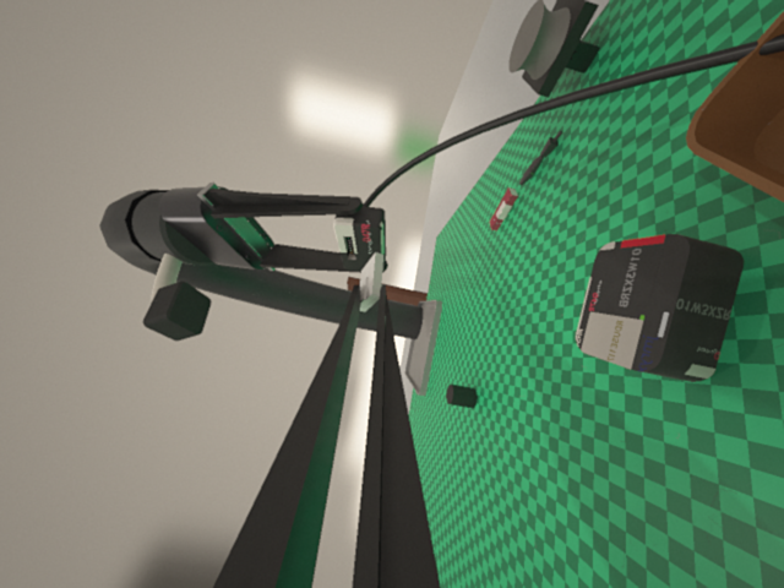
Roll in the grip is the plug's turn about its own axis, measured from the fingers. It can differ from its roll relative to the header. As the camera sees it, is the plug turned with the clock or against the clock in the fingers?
with
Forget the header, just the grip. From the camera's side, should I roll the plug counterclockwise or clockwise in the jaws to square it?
counterclockwise
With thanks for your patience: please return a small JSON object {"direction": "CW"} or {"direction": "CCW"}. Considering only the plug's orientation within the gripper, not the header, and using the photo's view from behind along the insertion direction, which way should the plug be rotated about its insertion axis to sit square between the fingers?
{"direction": "CCW"}
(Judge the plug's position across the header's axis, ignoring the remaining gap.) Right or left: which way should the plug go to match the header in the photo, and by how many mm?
Left, 15.4 mm
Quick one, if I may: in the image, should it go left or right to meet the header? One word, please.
left
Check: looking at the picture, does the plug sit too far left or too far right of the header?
Too far right
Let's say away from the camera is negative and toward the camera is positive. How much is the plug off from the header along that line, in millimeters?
+15.1 mm
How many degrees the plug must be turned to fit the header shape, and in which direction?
26° counterclockwise
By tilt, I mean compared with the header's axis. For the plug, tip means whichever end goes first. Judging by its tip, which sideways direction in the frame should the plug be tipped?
Right
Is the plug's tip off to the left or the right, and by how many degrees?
The left, 4°
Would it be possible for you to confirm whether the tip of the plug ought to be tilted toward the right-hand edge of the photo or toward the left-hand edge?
It ought to be tilted toward the right-hand edge.
